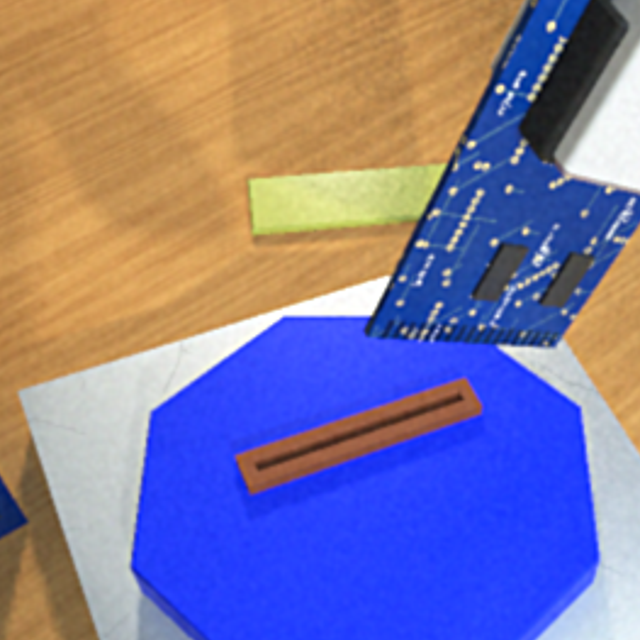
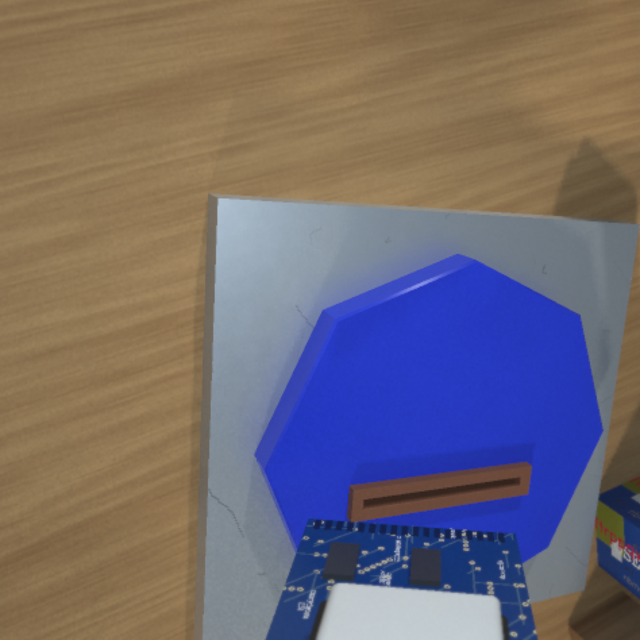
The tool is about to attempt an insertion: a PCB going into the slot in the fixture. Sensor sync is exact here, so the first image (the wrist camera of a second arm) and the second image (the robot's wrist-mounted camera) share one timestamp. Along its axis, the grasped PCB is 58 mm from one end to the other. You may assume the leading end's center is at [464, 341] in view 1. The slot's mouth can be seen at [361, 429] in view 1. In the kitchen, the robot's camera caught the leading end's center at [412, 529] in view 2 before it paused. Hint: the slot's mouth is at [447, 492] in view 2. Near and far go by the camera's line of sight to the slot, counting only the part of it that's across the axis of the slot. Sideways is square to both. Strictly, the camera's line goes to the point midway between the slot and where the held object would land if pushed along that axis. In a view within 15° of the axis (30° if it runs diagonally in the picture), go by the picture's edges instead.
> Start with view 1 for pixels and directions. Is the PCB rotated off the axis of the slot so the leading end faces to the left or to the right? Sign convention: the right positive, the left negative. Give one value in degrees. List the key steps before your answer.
Leading end at [464, 341]
30 mm back along its center line: [557, 186]
If it were straight, that would be at [472, 192]
The difference has a component of 88.5 px to the right
At about 7.02 px/mm, that's 88.5 / 7.02 = 12.6 mm
Its back end leans asin(12.6 / 30) = 25° that way, so its leading end points to the left
=> -25
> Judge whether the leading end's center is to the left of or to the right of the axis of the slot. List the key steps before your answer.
Leading end at [464, 341], slot at [361, 429]
Gap along the axis ≈ 19.2 mm
Pushed straight in, it lands at [460, 414]
Its miss has a component of 100.0 px to the right
Scale that way ≈ 5.58 px/mm
Offset = 100.0 / 5.58 = 17.9 mm
=> right
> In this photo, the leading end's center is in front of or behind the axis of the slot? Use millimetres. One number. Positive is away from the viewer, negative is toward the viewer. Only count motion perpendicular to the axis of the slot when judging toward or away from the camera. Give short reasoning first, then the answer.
View 1: leading end at [464, 341], slot at [361, 429]
View 2: leading end at [412, 529], slot at [447, 492]
Let g be the gap along the axis, d the offset away from view 1's camera, and s the offset to the right in view 1
s ≈ 17.9 mm
In view 1 it looks 13.2 mm out along the axis: 0.61 g + 0.79 d - 0.06 s = 13.2
In view 2 it looks 9.3 mm across the axis (down is positive): 0.94 d + 0.34 s = 9.3
Solving: g = 19.0 mm, d = 3.4 mm
=> 3.4
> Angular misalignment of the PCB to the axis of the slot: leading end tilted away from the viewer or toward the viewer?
toward
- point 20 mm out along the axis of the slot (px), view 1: [354, 353]
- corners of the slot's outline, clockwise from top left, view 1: [253, 461], [458, 391], [463, 399], [257, 470]
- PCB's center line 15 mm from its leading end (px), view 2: [409, 572]
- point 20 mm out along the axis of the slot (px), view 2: [493, 535]
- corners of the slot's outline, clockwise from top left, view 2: [364, 500], [521, 477], [520, 485], [363, 509]
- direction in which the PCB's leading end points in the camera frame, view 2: [-0.05, -0.21, 0.98]
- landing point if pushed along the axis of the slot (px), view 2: [373, 486]
